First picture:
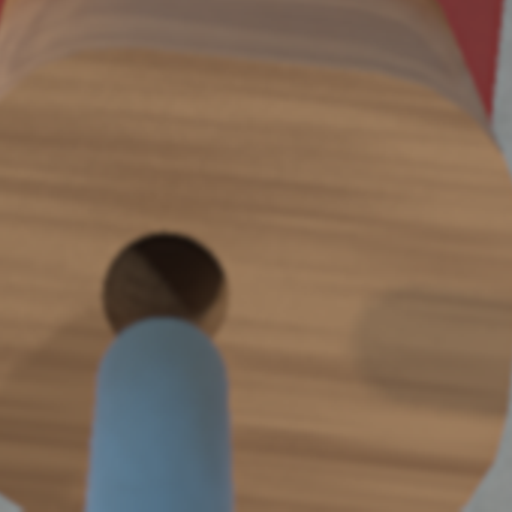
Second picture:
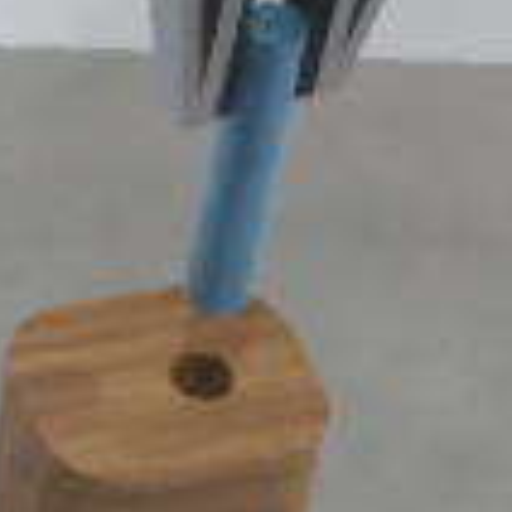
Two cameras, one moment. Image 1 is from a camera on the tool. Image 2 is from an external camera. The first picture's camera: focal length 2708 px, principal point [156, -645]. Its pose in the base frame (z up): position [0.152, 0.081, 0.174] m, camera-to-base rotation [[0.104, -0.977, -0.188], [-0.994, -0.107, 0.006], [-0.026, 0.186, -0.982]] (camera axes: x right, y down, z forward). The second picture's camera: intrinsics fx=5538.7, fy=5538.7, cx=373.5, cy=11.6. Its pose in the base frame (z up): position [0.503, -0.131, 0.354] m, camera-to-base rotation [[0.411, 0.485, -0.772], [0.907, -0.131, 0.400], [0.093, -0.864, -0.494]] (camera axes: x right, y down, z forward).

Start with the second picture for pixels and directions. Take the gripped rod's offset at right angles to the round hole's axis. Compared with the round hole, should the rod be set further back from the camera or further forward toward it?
Further forward

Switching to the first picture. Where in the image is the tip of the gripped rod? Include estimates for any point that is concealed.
[163, 384]

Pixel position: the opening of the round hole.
[165, 295]

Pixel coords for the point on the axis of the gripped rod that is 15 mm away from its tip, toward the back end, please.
[160, 507]

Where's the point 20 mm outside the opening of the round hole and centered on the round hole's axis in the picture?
[164, 439]

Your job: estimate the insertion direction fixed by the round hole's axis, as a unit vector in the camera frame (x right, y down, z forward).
[0.01, 0.00, 1.00]

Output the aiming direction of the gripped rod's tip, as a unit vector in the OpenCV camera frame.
[0.01, 0.01, 1.00]

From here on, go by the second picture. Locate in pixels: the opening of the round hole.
[201, 376]

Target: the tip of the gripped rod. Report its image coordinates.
[215, 293]

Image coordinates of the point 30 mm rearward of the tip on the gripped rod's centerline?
[263, 73]

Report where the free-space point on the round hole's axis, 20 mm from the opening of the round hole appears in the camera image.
[231, 234]

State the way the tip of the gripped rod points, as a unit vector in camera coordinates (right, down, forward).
[-0.18, 0.75, 0.63]

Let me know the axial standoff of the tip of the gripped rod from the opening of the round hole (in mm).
11.0 mm

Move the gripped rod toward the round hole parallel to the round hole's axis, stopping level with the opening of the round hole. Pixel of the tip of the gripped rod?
[198, 371]

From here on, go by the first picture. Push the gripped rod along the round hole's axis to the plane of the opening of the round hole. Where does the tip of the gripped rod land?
[163, 309]

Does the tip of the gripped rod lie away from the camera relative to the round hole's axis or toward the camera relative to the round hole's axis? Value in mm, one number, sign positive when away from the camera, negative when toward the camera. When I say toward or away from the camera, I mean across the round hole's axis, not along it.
0.8
